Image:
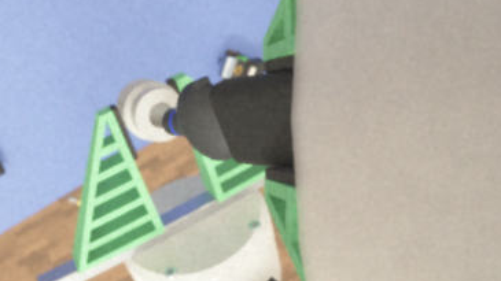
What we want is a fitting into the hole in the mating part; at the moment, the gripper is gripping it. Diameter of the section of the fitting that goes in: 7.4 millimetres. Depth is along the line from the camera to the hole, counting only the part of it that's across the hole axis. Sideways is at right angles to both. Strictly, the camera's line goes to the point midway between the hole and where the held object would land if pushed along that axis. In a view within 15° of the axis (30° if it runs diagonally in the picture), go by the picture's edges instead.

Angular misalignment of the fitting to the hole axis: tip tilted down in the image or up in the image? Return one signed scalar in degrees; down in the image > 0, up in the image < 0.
15
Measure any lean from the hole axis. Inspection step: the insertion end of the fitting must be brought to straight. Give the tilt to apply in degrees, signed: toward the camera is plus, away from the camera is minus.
-9°
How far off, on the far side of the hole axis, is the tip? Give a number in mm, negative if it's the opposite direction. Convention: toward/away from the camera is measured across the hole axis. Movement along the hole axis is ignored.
0
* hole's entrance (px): (161, 115)
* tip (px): (173, 121)
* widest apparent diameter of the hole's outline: 27 px
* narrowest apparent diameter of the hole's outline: 25 px
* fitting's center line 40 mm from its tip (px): (285, 121)
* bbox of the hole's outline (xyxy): [148, 102, 174, 128]
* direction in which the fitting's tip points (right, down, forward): [-0.54, -0.01, 0.84]
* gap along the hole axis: 11 mm
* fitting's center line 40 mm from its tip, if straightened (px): (241, 158)
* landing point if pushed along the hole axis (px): (161, 115)
